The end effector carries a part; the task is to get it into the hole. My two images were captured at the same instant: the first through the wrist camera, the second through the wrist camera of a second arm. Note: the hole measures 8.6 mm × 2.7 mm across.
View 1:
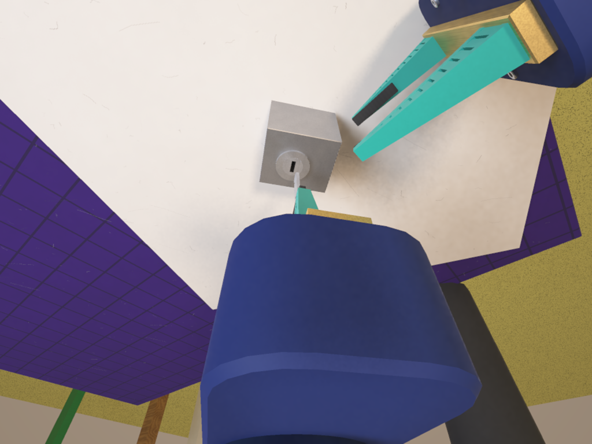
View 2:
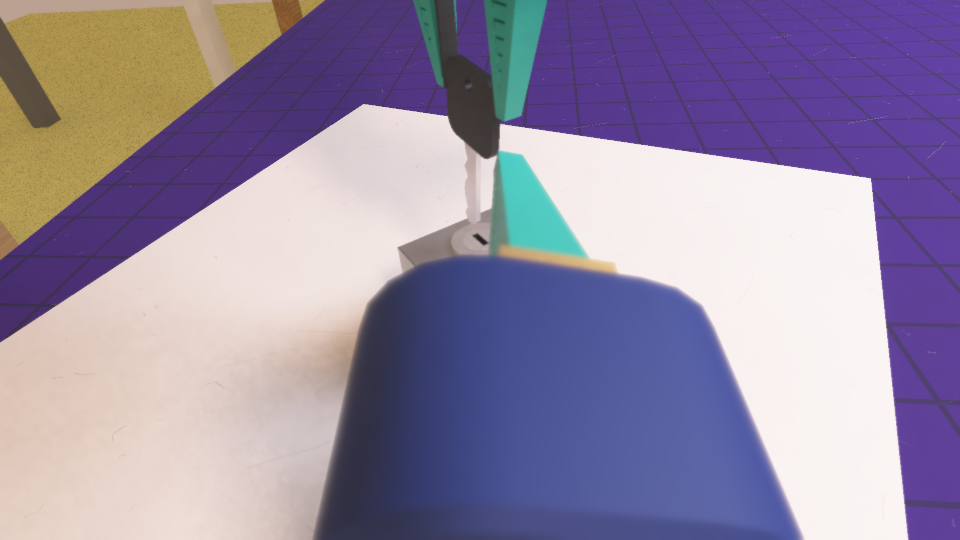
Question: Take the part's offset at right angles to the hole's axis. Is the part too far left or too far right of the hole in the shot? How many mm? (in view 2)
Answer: Left, 2 mm
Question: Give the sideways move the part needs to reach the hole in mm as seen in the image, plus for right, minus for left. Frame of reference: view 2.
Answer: +2 mm
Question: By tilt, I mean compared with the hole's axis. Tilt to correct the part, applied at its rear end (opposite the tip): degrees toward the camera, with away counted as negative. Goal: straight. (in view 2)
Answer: -6°
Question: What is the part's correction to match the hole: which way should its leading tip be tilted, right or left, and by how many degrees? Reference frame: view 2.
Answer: Right, 4 degrees
